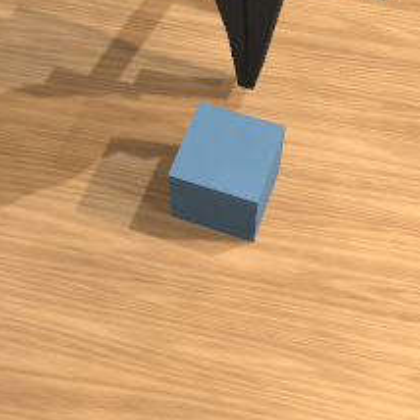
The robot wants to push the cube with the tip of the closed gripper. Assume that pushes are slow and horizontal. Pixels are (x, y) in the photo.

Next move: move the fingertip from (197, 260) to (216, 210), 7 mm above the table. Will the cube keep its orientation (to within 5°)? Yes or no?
Yes
